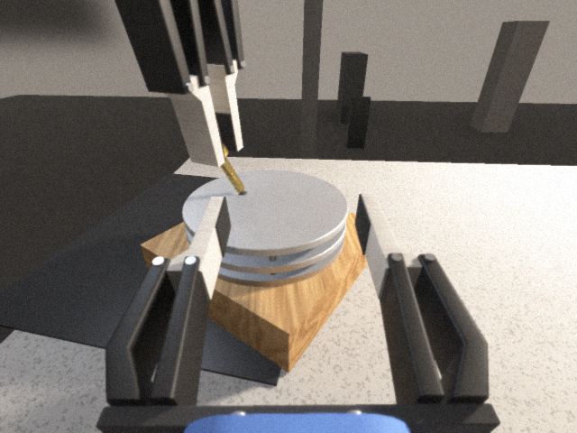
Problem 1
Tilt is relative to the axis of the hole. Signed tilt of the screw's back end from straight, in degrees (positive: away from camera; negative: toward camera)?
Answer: -15°

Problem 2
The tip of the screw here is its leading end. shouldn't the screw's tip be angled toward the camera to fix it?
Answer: yes

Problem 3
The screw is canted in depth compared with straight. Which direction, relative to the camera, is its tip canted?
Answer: Away from the camera

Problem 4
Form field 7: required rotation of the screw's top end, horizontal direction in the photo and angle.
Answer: Right, 22°

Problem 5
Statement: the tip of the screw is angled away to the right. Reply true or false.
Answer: true

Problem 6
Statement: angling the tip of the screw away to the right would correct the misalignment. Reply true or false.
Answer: false
